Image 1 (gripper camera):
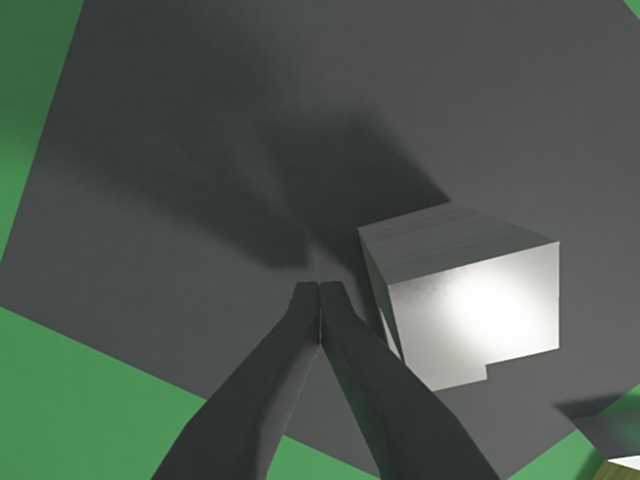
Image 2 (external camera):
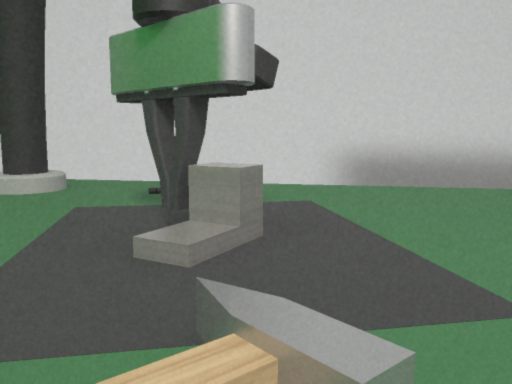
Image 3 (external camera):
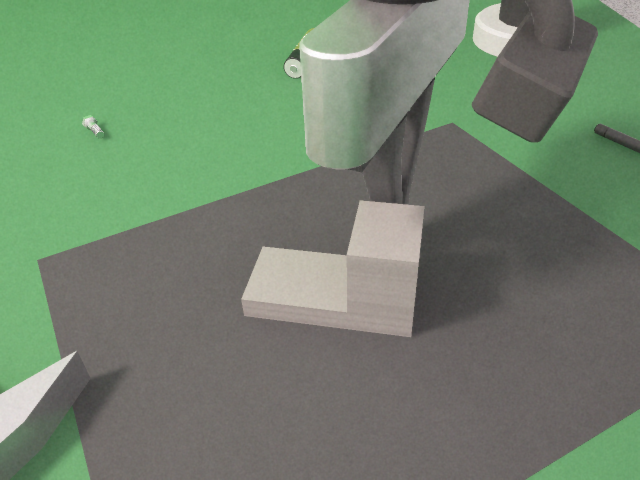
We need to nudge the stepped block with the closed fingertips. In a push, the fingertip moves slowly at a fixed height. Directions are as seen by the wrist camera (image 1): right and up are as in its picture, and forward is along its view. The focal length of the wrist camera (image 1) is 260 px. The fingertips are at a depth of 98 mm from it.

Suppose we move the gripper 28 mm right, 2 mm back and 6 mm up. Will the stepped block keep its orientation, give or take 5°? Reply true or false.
false

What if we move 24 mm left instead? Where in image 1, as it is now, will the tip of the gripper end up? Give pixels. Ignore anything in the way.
(257, 297)
